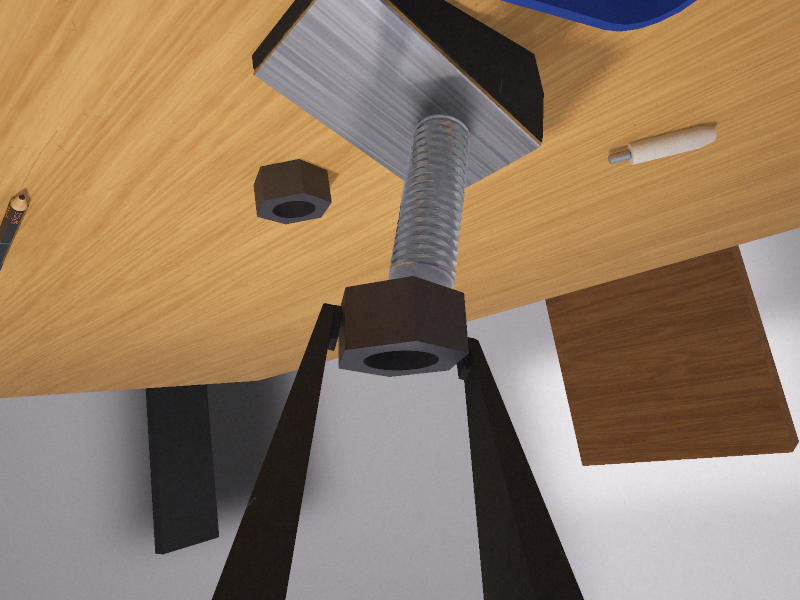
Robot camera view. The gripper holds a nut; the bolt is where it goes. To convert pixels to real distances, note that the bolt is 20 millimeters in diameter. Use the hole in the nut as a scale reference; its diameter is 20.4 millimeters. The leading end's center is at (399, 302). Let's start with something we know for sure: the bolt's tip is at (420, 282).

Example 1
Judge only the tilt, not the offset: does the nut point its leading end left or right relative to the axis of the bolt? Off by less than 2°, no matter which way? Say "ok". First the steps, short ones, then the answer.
Leading end at (399, 302)
10 mm back along its center line: (400, 336)
If it were straight, that would be at (394, 334)
The difference has a component of 6.5 px right
At about 3.67 px/mm, that's 6.5 / 3.67 = 1.8 mm
Its tail end leans asin(1.8 / 10) = 10° that way, so its leading end points left
So: Left
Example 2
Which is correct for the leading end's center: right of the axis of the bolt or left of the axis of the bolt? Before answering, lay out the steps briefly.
Leading end at (399, 302), bolt at (420, 282)
Gap along the axis ≈ 8.4 mm
Pushed straight on, it lands at (403, 276)
Its miss has a component of 18.2 px left
Scale that way ≈ 3.46 px/mm
Offset = 18.2 / 3.46 = 5.3 mm
So: Left
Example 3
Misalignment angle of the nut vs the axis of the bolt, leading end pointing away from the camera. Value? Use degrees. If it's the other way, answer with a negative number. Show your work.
If it were straight, the nut would be seen about 63° from end-on
It's seen about 69° from end-on
Its tail end leans 69 - 63 = 6° away from the camera, so its leading end points toward the camera
So: -6
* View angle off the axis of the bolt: 61°
